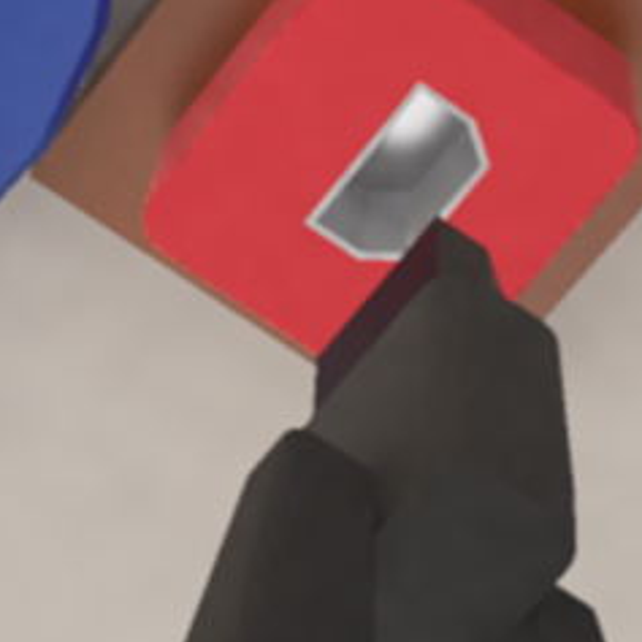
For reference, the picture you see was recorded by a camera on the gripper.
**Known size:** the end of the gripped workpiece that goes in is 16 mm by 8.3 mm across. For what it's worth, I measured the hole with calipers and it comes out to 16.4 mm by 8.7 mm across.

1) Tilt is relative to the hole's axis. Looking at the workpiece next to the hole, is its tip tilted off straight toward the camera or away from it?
Its tip is tilted off toward the camera.
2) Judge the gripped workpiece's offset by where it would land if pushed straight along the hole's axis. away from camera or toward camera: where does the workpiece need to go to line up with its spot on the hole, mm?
away from camera, 3.2 mm
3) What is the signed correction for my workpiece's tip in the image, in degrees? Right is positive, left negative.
2°
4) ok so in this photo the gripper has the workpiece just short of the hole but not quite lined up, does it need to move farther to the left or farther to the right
farther to the left
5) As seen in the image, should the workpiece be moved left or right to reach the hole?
Left
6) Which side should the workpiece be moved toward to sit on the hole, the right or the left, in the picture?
left
